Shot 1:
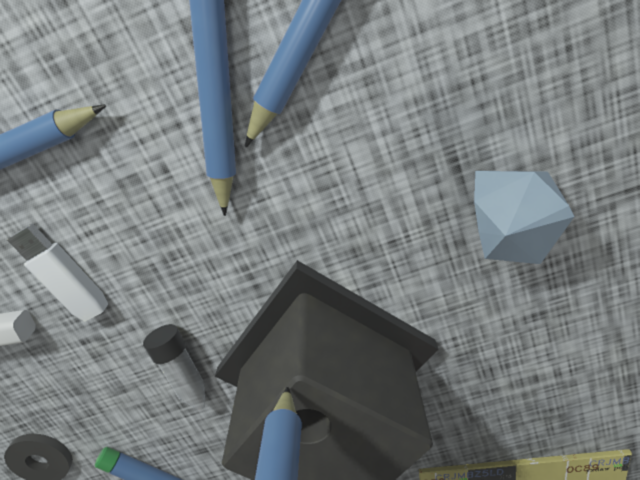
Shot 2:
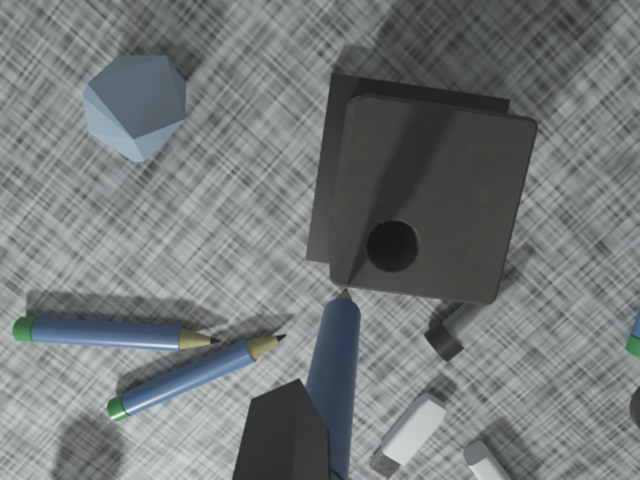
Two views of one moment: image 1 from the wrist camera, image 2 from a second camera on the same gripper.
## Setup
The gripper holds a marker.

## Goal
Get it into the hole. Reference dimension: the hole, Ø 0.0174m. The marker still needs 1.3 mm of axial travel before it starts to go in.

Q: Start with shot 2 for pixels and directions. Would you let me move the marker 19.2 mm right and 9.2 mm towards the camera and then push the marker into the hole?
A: Not yet. Tilt the marker's tail end 8 deg right, pivoting on its leading end. Then make that move, and push it straight in.

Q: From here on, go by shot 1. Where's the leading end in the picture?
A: [287, 388]

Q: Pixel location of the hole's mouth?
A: [307, 426]

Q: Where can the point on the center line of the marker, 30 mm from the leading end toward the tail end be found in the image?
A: [279, 452]

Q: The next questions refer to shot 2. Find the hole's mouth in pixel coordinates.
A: [393, 246]

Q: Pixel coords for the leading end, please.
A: [345, 290]

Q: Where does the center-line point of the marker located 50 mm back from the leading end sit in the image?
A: [332, 376]

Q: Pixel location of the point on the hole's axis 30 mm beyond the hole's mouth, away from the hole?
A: [409, 275]

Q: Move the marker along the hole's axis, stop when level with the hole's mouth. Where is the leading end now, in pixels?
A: [345, 288]

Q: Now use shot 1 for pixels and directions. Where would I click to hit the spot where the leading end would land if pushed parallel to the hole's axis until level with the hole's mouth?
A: [287, 385]
